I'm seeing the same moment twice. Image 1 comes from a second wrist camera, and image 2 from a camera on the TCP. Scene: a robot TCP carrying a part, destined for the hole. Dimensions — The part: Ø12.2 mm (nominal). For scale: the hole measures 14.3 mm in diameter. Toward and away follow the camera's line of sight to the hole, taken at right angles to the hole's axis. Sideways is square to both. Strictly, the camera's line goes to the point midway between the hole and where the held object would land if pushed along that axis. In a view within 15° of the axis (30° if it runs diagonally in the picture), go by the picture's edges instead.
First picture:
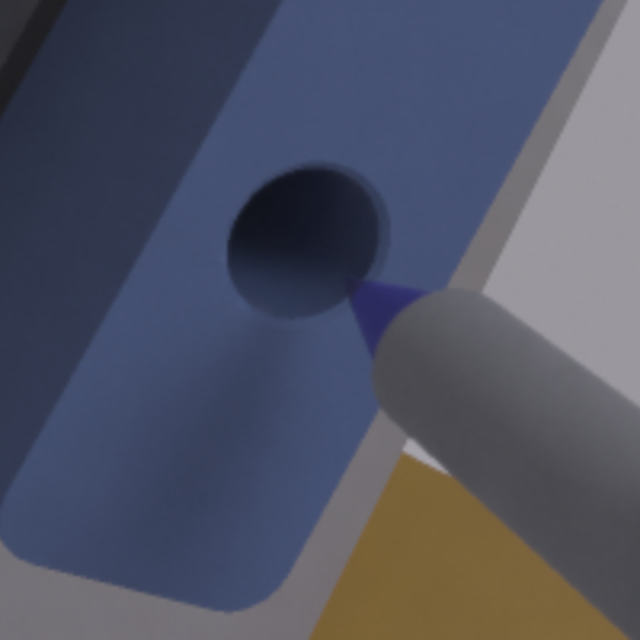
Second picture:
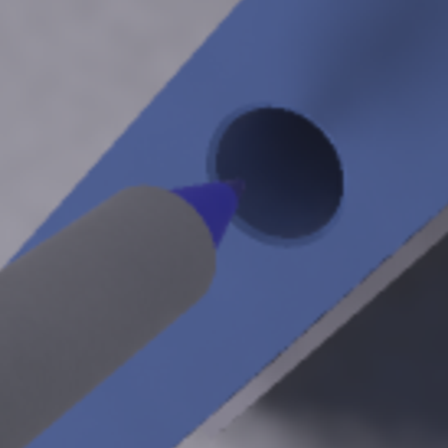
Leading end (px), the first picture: (350, 283)
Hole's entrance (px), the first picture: (308, 246)
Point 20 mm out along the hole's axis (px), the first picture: (410, 323)
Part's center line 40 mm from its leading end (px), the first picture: (574, 467)
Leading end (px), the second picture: (240, 184)
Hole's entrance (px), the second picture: (275, 175)
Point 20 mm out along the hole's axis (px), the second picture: (184, 236)
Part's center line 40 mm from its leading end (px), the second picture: (35, 337)
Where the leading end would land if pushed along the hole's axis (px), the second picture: (271, 164)
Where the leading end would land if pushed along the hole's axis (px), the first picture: (315, 256)

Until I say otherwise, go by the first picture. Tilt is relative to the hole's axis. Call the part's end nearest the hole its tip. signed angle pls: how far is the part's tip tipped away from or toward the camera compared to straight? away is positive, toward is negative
+2°

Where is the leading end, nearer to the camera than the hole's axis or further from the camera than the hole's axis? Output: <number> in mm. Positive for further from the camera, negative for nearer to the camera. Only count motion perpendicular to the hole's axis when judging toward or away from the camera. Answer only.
1.2

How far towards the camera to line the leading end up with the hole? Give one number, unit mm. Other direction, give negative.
1.2
